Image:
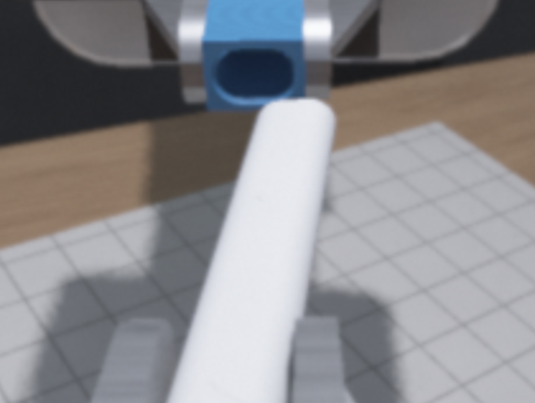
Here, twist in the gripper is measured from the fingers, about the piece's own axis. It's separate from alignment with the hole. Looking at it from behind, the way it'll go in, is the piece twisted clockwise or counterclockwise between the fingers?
counterclockwise
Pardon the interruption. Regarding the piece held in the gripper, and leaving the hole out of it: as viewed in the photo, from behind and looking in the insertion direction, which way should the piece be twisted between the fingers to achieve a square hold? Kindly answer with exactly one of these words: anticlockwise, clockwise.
clockwise
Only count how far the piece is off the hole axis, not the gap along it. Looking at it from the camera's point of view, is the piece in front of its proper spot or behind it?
behind
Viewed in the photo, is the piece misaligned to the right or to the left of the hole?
Right
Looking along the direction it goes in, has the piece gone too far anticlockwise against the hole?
Yes
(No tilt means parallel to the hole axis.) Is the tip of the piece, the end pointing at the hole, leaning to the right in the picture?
Yes
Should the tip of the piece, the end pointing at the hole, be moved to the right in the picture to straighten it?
No
